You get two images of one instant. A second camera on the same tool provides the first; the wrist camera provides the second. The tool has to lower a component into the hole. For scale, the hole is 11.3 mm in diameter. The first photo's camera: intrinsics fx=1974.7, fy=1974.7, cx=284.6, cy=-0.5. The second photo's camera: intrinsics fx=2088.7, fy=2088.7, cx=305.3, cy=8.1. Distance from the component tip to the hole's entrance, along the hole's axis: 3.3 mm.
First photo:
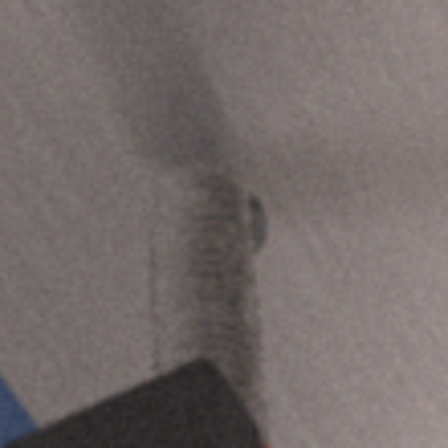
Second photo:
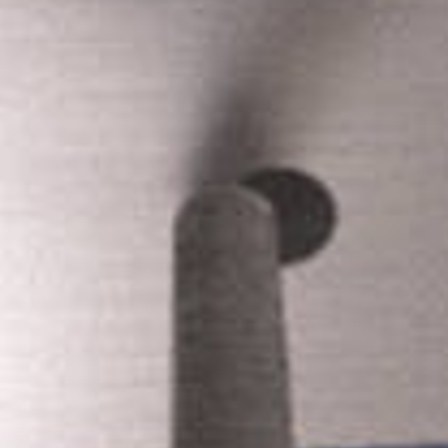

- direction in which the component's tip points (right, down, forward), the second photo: [-0.05, -0.46, 0.89]

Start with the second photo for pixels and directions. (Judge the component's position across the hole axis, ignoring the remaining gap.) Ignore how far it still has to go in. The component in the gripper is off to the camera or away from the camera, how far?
To the camera, 2 mm.

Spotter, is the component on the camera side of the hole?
Yes
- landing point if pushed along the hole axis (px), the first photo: (201, 185)
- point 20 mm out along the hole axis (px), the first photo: (216, 350)
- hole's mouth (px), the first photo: (212, 228)
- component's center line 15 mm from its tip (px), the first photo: (204, 293)
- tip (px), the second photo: (224, 226)
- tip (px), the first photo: (201, 203)
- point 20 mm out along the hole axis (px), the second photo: (287, 344)

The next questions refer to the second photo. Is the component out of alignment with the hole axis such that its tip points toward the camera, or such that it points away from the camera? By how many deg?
0°
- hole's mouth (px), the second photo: (278, 217)
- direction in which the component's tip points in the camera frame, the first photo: [-0.05, -0.46, 0.89]
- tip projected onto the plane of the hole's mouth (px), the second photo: (224, 207)

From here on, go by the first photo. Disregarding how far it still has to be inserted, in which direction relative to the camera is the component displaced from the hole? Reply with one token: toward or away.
toward

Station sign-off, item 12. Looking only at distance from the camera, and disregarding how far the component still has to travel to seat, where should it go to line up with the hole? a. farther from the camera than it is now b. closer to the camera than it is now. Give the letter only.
a
